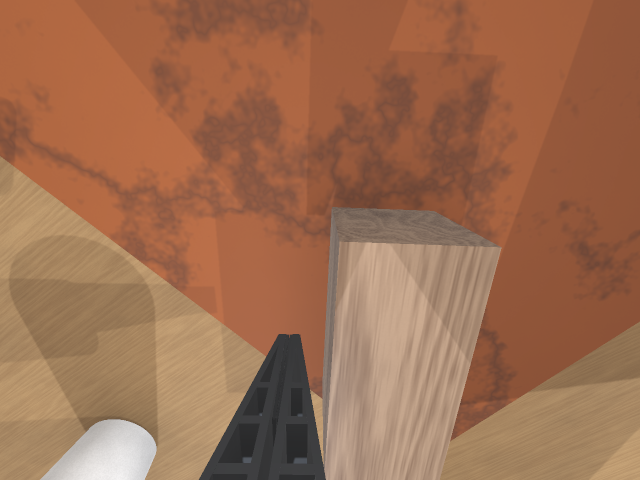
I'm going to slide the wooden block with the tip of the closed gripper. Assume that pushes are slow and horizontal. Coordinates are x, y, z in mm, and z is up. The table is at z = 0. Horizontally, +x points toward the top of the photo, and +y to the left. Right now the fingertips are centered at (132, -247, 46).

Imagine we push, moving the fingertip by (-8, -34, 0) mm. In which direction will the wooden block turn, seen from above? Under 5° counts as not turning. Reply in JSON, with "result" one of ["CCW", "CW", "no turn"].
{"result": "no turn"}

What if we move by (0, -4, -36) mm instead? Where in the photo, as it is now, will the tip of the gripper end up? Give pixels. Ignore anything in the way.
(304, 303)

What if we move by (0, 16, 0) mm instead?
(249, 351)

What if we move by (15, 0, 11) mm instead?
(284, 336)

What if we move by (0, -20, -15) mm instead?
(336, 326)

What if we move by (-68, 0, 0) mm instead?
(294, 466)

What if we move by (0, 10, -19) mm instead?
(272, 322)

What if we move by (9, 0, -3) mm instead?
(289, 326)
